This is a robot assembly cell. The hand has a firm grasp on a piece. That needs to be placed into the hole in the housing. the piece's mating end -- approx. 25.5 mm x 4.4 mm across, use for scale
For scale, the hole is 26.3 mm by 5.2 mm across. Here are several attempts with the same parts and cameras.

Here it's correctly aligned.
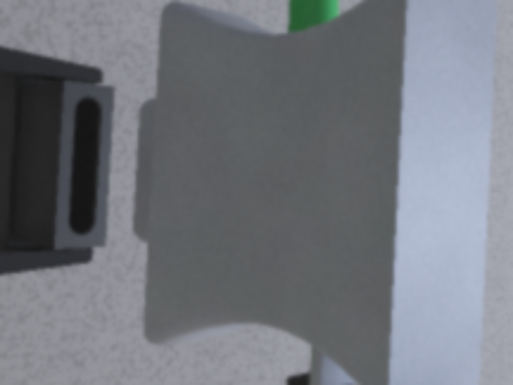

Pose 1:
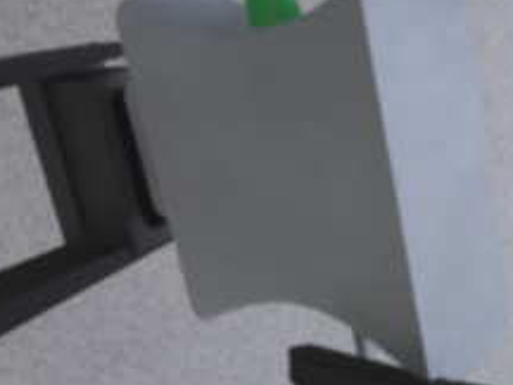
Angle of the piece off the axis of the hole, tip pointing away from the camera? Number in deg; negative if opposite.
-2
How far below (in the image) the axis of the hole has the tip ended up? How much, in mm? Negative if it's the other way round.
-2.0
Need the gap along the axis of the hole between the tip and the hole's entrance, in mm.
2.5

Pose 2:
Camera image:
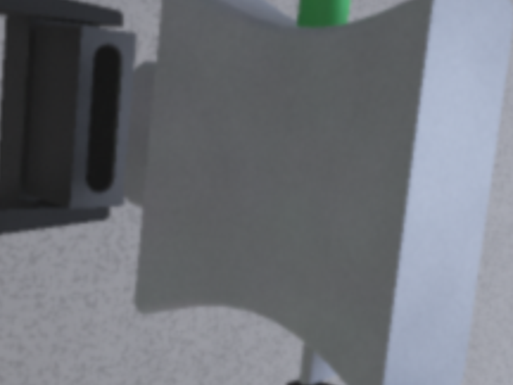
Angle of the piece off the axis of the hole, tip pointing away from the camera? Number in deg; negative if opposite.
-4
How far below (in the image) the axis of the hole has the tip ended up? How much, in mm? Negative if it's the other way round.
+1.4
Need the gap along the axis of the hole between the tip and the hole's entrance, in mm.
7.9

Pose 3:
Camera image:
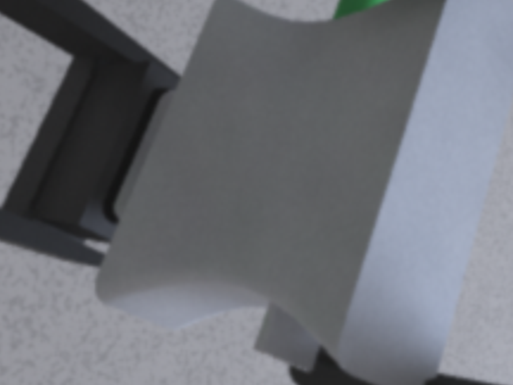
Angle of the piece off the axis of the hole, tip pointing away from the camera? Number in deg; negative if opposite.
0
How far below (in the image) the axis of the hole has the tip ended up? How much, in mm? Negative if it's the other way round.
+0.3
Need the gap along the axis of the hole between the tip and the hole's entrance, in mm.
2.1

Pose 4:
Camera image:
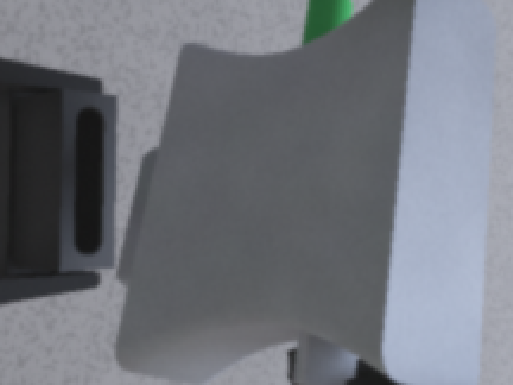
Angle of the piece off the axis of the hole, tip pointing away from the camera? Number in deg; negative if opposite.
-1
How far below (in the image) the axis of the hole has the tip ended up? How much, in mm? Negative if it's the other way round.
+6.7
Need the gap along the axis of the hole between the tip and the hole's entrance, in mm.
9.8

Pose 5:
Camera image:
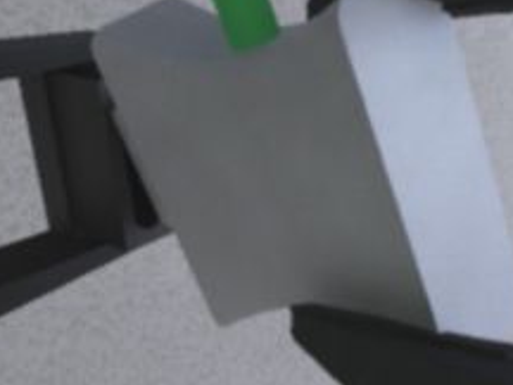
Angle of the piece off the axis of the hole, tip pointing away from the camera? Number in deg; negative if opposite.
+3
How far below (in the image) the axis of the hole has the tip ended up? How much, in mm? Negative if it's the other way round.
+0.1
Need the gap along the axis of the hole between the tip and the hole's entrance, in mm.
2.0

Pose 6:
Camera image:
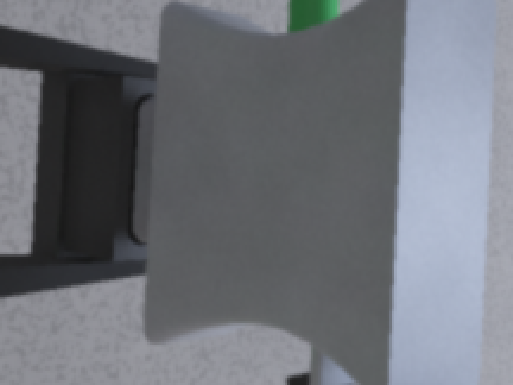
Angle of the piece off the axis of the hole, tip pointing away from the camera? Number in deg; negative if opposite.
0
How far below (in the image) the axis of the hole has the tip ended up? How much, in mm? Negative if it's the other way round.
+0.1
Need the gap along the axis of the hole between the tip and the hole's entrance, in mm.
0.2

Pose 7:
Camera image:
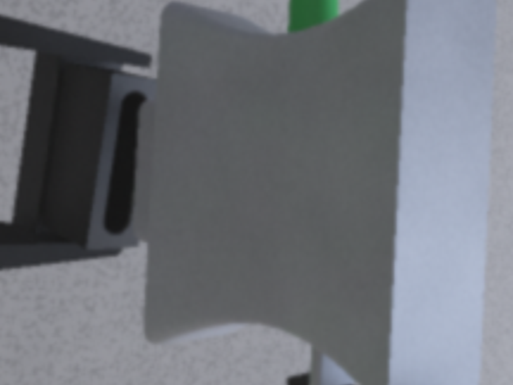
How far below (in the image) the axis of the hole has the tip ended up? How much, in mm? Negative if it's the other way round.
-0.2
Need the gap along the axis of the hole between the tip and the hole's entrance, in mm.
6.8
